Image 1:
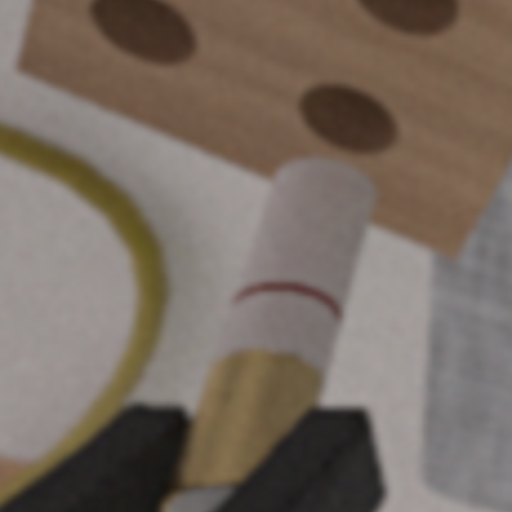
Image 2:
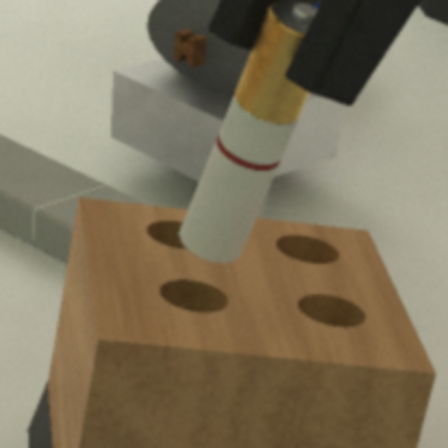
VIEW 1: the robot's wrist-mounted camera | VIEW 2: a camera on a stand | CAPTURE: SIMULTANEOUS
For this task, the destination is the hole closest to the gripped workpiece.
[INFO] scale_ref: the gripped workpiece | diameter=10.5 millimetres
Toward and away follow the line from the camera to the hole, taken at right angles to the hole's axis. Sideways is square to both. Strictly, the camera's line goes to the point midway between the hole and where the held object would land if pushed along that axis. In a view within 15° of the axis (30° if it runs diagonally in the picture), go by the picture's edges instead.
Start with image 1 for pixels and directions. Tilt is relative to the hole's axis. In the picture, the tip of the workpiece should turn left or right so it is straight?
right

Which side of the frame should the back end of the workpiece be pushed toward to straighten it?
Left

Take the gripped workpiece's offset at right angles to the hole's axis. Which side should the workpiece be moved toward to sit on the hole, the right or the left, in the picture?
left

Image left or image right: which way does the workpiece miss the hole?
Image right
